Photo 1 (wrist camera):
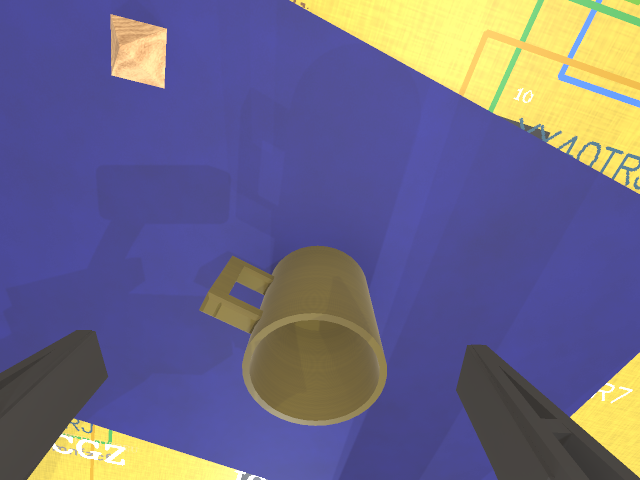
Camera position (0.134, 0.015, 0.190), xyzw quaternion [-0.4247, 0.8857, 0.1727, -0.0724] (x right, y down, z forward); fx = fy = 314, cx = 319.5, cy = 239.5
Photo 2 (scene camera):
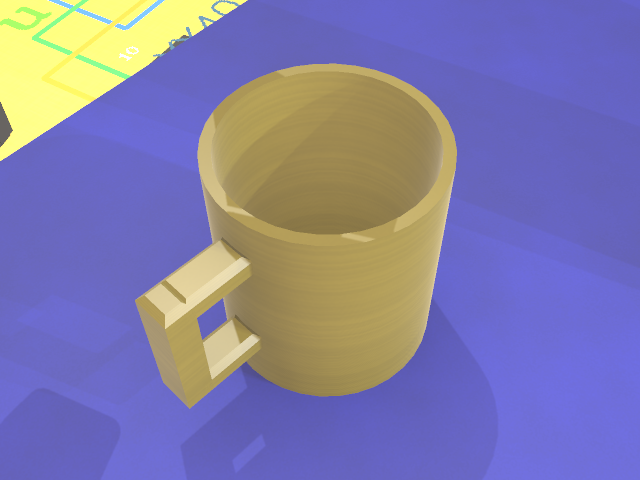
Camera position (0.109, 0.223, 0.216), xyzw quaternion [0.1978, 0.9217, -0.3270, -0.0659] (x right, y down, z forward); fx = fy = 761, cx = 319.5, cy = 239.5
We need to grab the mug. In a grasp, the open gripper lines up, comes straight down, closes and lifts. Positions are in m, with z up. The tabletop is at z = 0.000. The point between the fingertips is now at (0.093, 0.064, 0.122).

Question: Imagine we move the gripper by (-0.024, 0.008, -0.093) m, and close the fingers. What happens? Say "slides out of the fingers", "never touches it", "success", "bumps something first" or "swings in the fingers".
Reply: bumps something first

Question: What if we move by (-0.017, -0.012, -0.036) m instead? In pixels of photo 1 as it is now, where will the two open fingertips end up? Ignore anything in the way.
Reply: (218, 301) and (472, 310)

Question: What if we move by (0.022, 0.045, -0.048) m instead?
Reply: (71, 295) and (299, 304)
